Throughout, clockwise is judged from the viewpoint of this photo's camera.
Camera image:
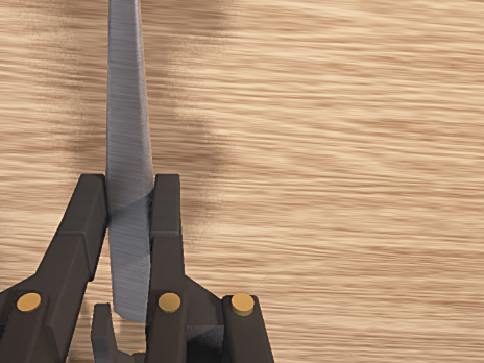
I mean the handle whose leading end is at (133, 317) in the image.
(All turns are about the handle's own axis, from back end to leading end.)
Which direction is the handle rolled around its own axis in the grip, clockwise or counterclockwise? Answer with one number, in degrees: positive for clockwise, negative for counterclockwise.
14
